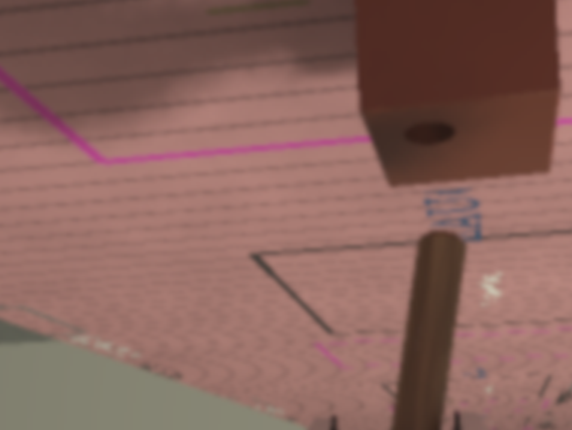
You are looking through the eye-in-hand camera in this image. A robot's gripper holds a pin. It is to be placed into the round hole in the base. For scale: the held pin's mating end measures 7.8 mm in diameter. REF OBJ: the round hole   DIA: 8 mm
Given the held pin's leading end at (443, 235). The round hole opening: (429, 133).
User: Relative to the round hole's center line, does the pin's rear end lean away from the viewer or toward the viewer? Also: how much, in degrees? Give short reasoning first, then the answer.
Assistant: If it were straight, the pin would be seen about 72° from end-on
It's seen about 71° from end-on
Its rear end leans 72 - 71 = 1° toward the viewer, so its tip points away from the viewer
So: Toward, 1°

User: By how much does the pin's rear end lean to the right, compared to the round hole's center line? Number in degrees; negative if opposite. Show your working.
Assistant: Tip at (443, 235)
20 mm back along its center line: (426, 360)
If it were straight, that would be at (449, 362)
The difference has a component of 22.9 px to the left
At about 6.48 px/mm, that's 22.9 / 6.48 = 3.5 mm
Its rear end leans asin(3.5 / 20) = 10° that way, so its tip points to the right
So: -10

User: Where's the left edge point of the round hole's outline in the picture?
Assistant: (403, 135)

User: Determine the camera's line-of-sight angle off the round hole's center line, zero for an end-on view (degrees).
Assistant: 66°

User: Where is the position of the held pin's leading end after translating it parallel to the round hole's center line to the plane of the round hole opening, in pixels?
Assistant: (439, 140)
